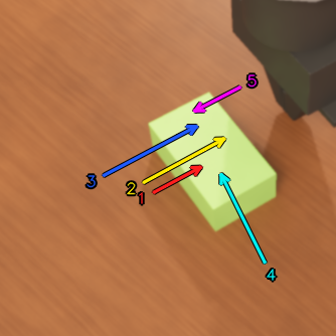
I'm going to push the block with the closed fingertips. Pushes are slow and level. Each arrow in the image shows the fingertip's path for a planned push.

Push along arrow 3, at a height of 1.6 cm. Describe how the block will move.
It slides, and turns clockwise by about 35° (seen from above).
